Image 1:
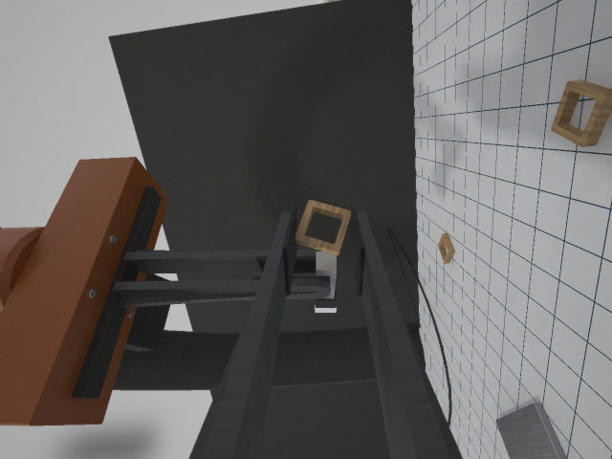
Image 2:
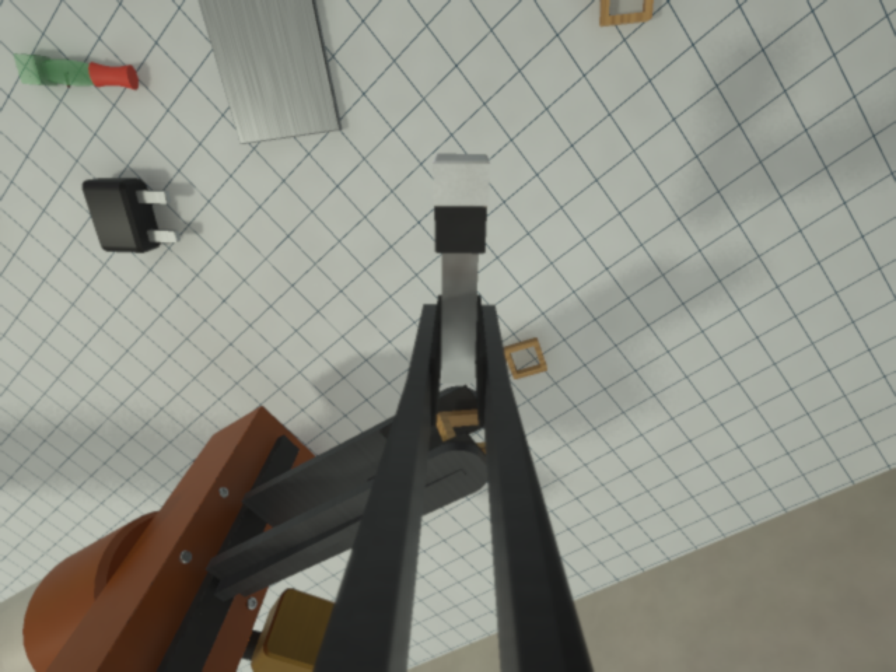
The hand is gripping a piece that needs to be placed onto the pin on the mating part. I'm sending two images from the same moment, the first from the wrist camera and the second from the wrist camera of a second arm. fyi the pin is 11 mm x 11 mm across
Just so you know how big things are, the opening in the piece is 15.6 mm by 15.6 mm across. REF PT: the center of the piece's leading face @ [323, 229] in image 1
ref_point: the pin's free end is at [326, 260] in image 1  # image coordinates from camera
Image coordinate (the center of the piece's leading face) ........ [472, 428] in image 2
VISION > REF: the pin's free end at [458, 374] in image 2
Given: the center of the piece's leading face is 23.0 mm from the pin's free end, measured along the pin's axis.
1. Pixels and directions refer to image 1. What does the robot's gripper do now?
Swing the piece's tail end 8° farther from the camera, pivoting on its leading end. Turn it 18° counterclockwise, as seen from its tail end. Shift the piece 5.8 mm closer to the camera. Then guide it straight on.
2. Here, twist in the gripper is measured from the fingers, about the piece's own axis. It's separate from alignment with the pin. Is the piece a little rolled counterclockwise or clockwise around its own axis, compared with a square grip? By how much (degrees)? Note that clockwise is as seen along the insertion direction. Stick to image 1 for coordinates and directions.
clockwise, 18°
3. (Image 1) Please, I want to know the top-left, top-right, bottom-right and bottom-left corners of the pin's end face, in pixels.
[316, 251], [336, 251], [336, 269], [316, 269]
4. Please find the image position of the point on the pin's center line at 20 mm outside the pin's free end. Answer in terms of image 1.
[326, 242]
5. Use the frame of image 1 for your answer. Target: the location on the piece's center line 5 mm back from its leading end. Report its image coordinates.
[323, 225]
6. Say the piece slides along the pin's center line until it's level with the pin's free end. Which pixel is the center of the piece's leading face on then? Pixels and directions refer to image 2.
[474, 377]
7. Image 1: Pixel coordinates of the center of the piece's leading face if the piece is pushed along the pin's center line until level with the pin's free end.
[323, 250]
